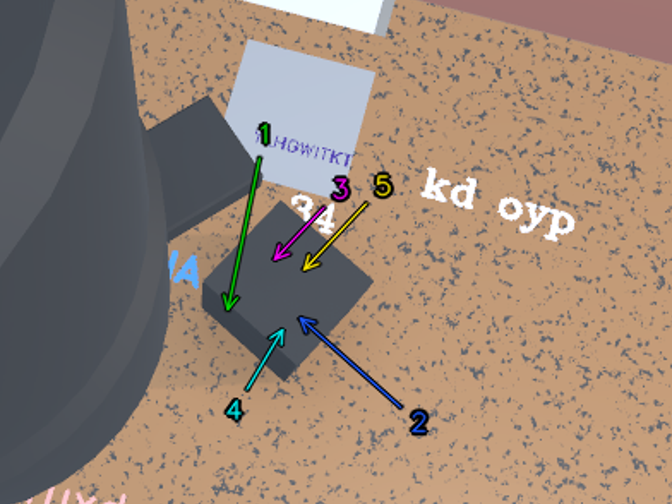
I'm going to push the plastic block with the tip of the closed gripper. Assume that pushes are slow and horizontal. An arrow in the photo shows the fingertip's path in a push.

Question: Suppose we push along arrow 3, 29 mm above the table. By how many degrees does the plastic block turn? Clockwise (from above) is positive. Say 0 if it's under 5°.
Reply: -18
